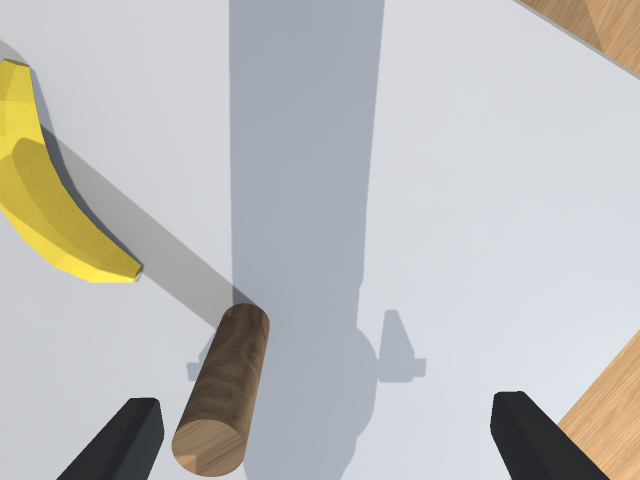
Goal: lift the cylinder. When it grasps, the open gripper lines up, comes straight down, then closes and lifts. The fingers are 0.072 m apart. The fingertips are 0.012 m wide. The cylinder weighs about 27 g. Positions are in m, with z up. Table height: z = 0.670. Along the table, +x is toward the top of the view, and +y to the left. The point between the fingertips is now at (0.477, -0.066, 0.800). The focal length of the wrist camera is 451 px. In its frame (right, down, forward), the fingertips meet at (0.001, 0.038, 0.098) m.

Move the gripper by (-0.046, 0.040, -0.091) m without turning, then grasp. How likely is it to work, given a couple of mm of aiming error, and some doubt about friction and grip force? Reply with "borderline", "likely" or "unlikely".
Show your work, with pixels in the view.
Open fingertips: (152, 356) and (315, 353)
Their height above the table: 0.039 m
Way in: clear.
The fingers overlap it by 0.045 m from their tips.
Width at the pads: 0.025 m
Once gripped, the pads press on it about 10° from head-on.
Weight: about 27 g
Center of mass: (230, 374), 0.009 m horizontally from the middle of where it's gripped
The pads can hold that.
Answer: likely

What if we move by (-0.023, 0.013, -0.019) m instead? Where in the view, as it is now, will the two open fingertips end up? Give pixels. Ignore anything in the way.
(147, 435) and (408, 430)

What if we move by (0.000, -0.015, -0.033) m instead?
(251, 335) and (501, 331)

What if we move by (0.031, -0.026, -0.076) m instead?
(294, 194) and (498, 190)

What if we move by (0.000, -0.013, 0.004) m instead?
(215, 431) and (559, 425)

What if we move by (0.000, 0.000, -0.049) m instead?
(212, 308) and (436, 304)
